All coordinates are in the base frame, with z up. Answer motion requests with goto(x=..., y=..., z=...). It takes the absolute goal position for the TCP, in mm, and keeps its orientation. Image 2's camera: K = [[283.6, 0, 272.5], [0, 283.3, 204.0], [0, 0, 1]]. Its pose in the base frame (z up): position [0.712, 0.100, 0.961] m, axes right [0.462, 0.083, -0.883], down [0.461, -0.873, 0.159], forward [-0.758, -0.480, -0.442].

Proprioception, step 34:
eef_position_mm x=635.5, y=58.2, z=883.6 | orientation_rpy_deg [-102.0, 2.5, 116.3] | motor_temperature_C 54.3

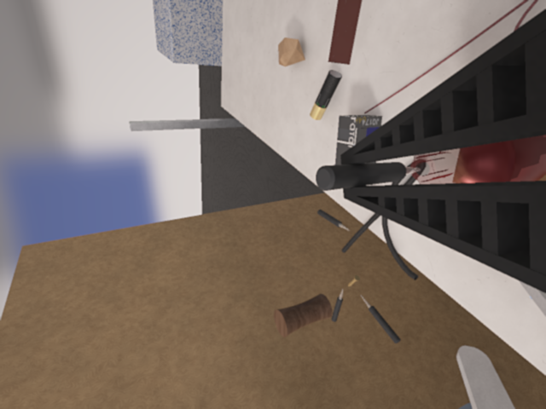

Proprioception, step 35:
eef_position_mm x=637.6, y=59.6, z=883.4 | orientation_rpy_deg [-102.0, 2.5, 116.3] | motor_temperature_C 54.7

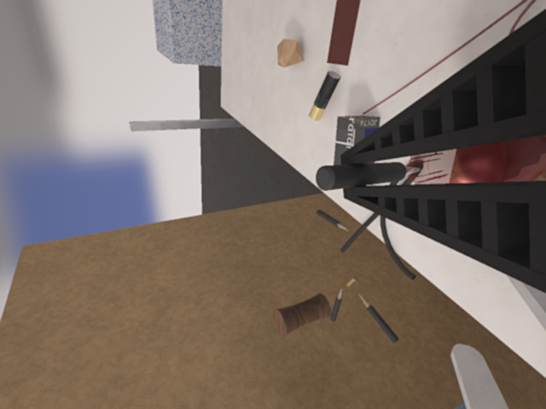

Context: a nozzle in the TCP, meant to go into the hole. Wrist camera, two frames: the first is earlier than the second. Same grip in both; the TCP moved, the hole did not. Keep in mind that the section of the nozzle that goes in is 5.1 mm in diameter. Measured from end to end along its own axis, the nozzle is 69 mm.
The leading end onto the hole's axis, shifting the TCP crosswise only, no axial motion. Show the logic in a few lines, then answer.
Now at x=637.6, y=59.6, z=883.4
Move by x=-5.1, y=-3.2, z=0.4
x: 637.6 - 5.1 = 632.5
y: 59.6 - 3.2 = 56.4
z: 883.4 + 0.4 = 883.8
Answer: goto(x=632.5, y=56.4, z=883.8)
